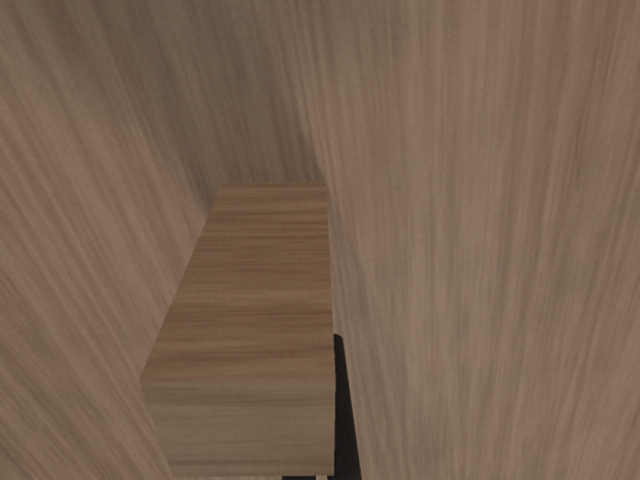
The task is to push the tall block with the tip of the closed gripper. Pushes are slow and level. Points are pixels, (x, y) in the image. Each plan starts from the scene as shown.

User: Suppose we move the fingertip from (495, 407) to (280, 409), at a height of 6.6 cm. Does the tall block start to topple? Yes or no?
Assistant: Yes

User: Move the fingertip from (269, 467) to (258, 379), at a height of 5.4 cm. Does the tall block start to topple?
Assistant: Yes.
